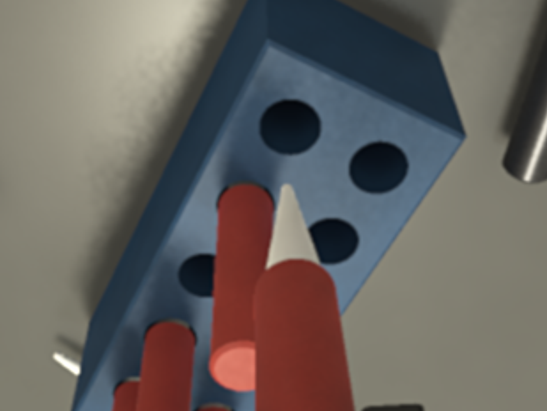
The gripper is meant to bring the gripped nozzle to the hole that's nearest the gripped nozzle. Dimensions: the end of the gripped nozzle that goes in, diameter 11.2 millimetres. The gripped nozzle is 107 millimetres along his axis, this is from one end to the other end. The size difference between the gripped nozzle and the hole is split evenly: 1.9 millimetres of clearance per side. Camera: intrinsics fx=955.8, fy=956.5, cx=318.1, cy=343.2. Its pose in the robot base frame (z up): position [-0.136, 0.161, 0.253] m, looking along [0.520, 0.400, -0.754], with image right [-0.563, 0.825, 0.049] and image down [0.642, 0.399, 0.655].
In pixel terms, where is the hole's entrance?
(290, 127)

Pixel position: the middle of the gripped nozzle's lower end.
(287, 188)

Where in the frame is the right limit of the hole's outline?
(321, 126)

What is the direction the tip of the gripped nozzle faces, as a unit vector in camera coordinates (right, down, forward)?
[-0.06, -0.52, 0.85]

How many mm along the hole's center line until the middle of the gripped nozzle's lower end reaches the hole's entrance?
33.7 mm

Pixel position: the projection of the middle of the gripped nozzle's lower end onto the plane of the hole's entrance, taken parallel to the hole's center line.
(283, 113)

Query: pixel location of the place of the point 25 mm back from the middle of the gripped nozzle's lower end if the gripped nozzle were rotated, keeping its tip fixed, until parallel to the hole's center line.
(290, 258)

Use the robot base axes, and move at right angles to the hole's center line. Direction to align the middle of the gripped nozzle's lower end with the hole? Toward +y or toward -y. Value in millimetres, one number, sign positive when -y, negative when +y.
-3.4

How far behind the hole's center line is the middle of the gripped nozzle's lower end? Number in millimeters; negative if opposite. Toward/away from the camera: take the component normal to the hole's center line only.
-3.9

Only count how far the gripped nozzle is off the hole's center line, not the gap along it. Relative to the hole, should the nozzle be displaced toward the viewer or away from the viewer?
Away from the viewer

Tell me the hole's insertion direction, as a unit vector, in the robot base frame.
[0.00, 0.00, -1.00]

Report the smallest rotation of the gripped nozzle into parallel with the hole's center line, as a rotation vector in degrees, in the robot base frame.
[-5, 8, 0]

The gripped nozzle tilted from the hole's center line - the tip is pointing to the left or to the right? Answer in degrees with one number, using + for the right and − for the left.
-1

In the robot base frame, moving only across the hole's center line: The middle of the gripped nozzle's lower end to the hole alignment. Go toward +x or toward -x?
+x

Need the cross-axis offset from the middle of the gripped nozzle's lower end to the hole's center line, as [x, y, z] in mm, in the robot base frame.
[2.3, 3.4, 0.0]

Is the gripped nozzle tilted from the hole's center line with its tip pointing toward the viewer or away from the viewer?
away

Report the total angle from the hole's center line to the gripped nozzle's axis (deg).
10
